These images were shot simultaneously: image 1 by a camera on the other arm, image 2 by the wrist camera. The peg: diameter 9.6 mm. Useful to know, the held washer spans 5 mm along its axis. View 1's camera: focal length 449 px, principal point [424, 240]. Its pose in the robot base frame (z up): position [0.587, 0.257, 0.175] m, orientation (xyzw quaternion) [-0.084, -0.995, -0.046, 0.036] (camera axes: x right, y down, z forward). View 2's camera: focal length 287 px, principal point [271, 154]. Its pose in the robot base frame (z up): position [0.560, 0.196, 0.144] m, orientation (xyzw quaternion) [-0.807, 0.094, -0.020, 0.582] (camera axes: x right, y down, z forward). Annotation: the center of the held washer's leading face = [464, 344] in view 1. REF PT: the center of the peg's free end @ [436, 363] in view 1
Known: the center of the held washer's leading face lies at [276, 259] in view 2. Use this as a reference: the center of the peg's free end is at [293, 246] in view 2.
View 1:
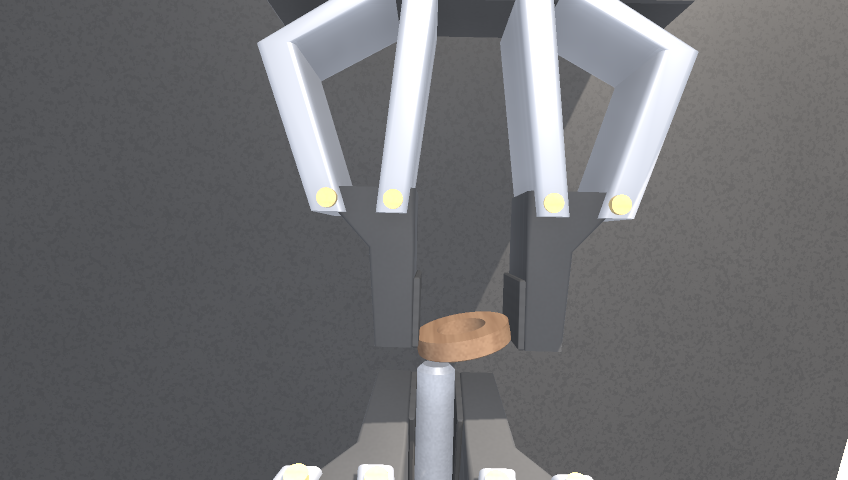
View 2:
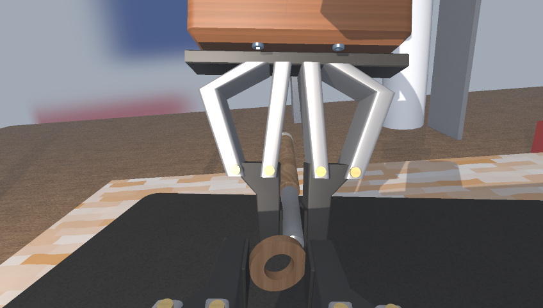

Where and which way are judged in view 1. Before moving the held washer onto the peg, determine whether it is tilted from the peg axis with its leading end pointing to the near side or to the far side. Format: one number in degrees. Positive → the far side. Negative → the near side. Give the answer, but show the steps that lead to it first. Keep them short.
Leading end at [464, 344]
10 mm back along its center line: [457, 306]
If it were straight, that would be at [465, 305]
The difference has a component of 0.6 px to the near side
At about 0.6 px/mm, that's 0.6 / 0.6 = 1.0 mm
Its rear end leans asin(1.0 / 10) = 6° that way, so its leading end points to the far side
Answer: 6
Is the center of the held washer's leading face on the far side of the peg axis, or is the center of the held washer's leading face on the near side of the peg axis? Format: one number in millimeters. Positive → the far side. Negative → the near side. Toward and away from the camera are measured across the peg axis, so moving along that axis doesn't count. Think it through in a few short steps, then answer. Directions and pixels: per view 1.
View 1: leading end at [464, 344], peg at [436, 363]
View 2: leading end at [276, 259], peg at [293, 246]
Let g be the gap along the axis, d the offset away from view 1's camera, and s the offset to the right in view 1
s ≈ 7.0 mm
In view 1 it looks 5.1 mm out along the axis: 0.96 g + 0.27 d - 0.01 s = 5.1
In view 2 it looks 4.7 mm out along the axis: 0.66 g + 0.74 d - 0.12 s = 4.7
Solving: g = 4.4 mm, d = 3.6 mm
Answer: 3.6
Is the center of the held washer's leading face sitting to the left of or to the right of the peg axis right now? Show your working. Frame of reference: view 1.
Leading end at [464, 344], peg at [436, 363]
Gap along the axis ≈ 4.4 mm
Pushed straight on, it lands at [463, 361]
Its miss has a component of 27.6 px right
Scale that way ≈ 3.92 px/mm
Offset = 27.6 / 3.92 = 7.0 mm
Answer: Right
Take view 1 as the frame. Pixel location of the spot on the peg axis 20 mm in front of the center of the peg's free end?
[438, 284]
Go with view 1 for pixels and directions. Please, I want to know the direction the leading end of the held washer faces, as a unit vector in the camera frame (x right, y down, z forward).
[0.19, 0.98, 0.09]
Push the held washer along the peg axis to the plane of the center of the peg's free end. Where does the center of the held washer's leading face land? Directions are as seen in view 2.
[276, 252]
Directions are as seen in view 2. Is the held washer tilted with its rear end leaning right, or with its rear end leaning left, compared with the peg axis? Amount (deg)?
Right, 12°
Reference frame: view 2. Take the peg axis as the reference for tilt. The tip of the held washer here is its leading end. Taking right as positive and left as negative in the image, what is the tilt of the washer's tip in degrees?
-12°
